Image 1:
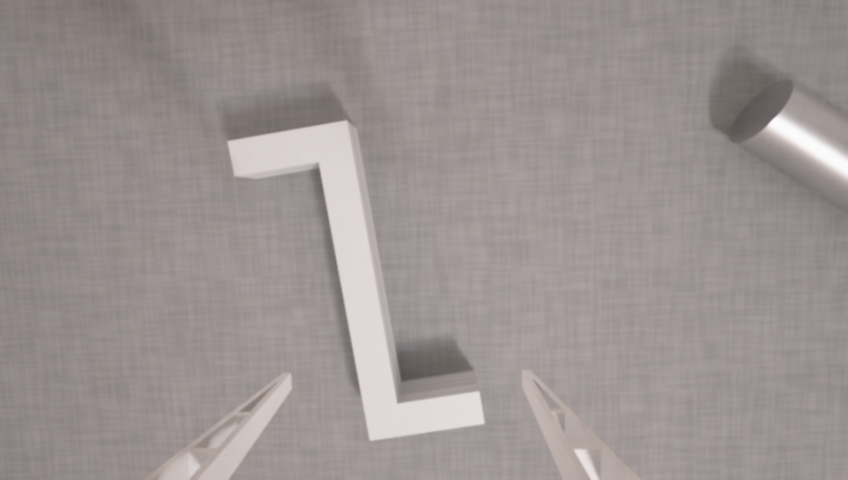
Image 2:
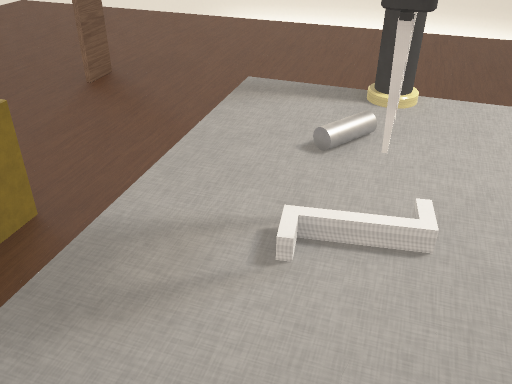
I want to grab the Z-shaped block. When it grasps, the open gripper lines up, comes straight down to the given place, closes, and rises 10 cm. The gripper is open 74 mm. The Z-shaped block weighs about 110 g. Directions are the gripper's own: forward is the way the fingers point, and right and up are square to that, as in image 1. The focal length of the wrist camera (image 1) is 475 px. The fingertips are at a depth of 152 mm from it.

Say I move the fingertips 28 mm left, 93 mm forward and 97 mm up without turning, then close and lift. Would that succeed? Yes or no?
No

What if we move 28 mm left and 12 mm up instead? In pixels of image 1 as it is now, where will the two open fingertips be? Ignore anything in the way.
(201, 346) and (432, 343)

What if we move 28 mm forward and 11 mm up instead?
(312, 324) and (508, 321)

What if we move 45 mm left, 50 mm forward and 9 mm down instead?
(223, 358) and (394, 356)
